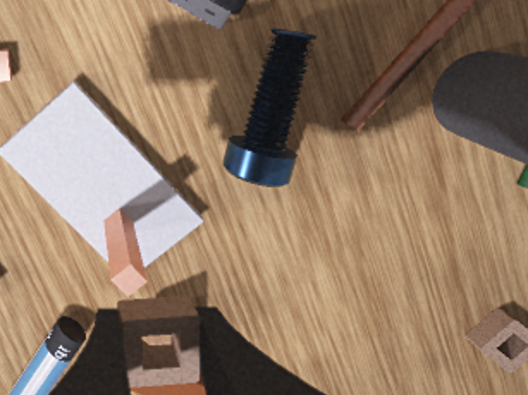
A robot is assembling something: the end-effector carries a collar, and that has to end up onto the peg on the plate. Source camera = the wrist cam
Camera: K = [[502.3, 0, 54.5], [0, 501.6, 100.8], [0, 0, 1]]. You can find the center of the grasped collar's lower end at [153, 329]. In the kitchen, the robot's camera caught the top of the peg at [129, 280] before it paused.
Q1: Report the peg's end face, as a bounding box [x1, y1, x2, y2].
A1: [110, 264, 147, 296]

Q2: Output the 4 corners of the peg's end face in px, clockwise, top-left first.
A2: [110, 279], [130, 264], [147, 281], [127, 296]

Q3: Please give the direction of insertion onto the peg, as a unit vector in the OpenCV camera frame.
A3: [0.04, -0.23, 0.97]

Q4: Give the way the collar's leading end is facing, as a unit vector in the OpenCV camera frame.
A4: [-0.05, -0.21, 0.98]

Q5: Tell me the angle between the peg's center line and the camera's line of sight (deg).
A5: 33°

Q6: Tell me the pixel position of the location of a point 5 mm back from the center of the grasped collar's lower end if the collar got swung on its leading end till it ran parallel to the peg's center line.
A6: [156, 342]

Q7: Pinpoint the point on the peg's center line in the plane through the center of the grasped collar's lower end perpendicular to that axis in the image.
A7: [141, 349]

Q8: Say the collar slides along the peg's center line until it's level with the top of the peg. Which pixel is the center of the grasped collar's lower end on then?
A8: [138, 263]

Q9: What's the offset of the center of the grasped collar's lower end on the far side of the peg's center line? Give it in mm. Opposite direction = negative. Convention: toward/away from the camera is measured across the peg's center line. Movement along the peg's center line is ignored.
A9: -6

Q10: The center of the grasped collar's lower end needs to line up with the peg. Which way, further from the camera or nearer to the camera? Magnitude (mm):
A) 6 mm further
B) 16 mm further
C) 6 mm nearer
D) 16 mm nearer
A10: A

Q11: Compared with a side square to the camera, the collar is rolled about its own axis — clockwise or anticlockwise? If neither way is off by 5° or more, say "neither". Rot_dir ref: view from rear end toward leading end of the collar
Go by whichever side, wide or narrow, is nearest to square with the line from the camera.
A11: clockwise
